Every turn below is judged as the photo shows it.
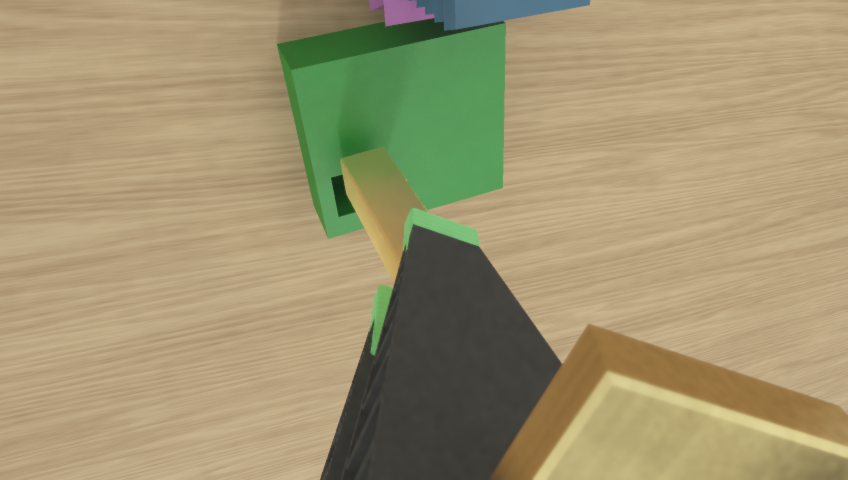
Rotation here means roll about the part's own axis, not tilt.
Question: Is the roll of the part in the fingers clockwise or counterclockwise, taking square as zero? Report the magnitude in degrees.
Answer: Counterclockwise, 28°
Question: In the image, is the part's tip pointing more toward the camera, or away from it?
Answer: Away
